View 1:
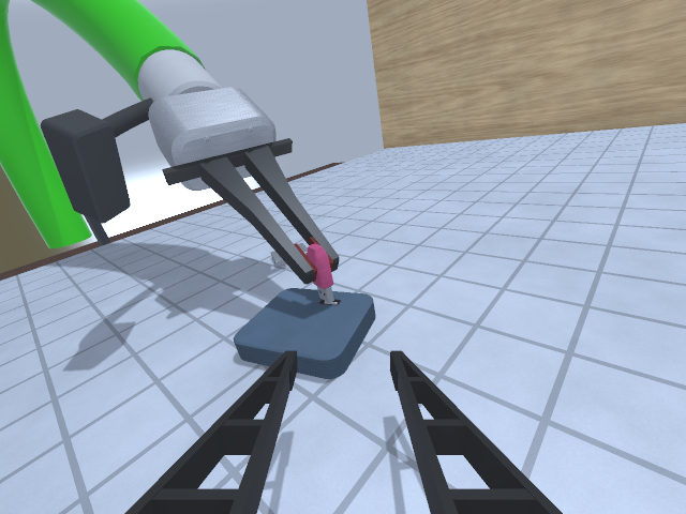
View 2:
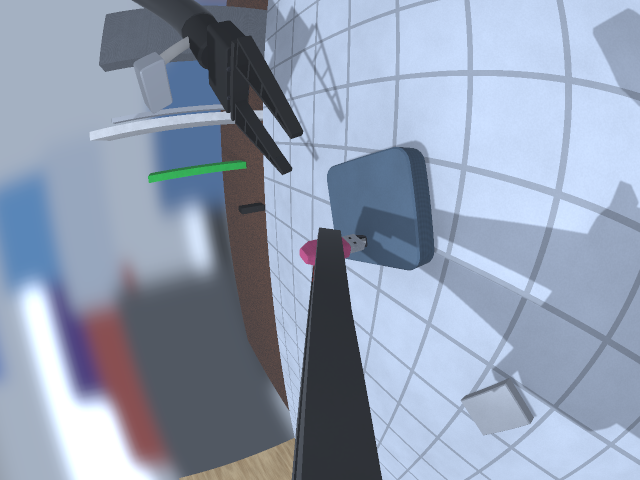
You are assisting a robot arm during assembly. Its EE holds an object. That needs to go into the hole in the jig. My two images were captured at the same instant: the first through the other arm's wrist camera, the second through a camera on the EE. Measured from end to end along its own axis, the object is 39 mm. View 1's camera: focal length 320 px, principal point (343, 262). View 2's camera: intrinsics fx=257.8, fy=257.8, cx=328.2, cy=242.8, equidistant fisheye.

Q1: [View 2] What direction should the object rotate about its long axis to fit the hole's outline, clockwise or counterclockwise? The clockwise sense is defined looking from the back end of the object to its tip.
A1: Counterclockwise
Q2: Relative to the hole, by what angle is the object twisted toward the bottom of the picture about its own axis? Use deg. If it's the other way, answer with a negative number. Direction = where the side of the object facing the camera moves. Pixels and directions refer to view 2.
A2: 30
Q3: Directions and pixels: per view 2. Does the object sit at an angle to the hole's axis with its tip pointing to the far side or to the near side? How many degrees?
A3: 0 degrees
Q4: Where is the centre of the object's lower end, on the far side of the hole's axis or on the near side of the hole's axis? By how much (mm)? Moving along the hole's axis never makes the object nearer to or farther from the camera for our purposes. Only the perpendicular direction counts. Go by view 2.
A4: Near side, 1.8 mm
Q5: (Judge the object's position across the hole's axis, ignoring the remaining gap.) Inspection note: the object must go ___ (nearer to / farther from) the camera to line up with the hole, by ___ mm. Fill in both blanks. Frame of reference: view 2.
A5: Farther from, 1.8 mm
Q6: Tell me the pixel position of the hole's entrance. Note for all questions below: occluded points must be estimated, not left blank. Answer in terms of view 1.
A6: (329, 301)
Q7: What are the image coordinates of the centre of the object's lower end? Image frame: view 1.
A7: (327, 299)
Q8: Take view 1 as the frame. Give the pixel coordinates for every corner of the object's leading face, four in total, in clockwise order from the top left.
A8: (319, 297), (325, 294), (334, 300), (329, 303)
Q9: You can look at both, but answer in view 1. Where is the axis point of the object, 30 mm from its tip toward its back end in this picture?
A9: (317, 259)
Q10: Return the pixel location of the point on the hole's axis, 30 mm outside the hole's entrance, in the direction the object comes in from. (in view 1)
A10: (320, 262)
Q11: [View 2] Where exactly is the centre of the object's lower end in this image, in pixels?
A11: (358, 241)
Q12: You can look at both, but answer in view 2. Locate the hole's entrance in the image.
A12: (359, 240)
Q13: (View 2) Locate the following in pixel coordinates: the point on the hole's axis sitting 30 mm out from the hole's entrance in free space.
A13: (318, 251)
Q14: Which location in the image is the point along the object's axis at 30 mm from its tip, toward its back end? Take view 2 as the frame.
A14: (317, 252)
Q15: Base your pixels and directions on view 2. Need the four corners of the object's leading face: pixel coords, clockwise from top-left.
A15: (353, 233), (365, 243), (364, 249), (352, 239)
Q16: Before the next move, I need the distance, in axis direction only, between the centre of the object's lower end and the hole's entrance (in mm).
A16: 2.0 mm
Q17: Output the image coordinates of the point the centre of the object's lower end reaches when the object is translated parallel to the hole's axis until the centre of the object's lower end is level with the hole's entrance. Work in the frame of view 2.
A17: (361, 240)
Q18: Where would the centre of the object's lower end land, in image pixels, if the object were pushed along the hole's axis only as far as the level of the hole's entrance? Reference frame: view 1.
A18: (327, 301)
